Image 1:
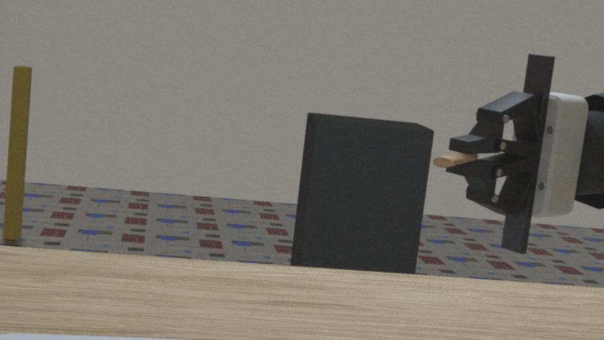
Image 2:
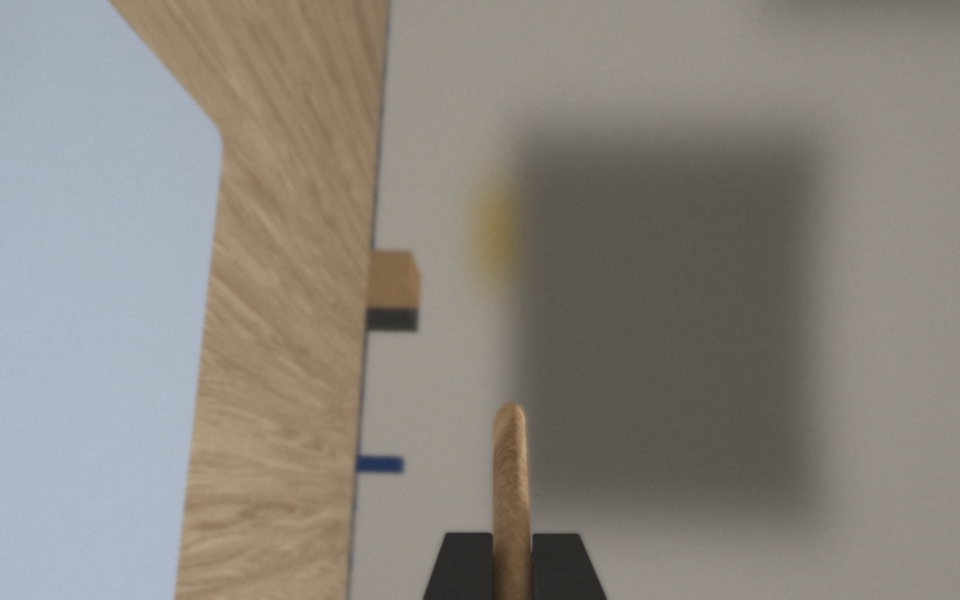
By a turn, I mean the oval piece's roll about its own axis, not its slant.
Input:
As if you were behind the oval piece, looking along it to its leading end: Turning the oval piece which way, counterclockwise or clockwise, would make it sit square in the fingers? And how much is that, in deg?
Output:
4 degrees counterclockwise
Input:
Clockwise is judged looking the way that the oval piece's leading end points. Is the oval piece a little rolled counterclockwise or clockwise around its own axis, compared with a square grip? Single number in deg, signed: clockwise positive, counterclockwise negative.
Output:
4
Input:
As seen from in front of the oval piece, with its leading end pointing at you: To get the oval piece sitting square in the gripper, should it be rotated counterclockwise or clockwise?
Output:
Clockwise
